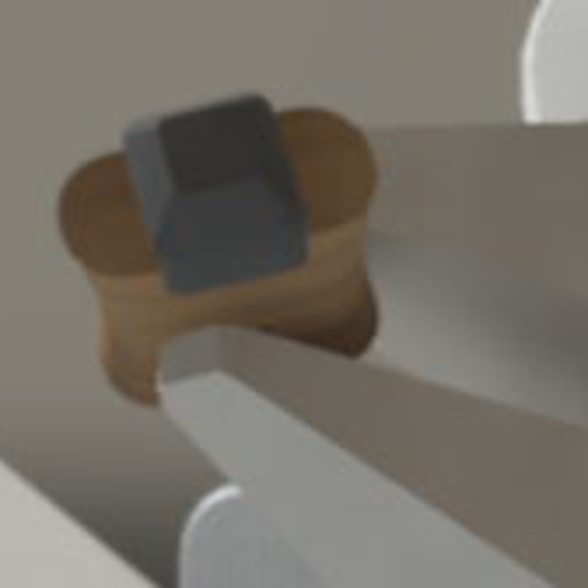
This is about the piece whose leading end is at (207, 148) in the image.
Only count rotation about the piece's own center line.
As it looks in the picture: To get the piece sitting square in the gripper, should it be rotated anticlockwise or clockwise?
Clockwise

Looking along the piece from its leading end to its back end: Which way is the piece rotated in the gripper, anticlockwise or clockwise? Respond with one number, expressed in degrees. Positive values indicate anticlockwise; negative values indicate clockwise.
13

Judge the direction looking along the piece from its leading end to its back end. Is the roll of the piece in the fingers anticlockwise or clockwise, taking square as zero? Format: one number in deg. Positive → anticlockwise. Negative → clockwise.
13

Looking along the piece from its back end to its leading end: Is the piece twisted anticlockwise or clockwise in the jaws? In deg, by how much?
13 deg clockwise
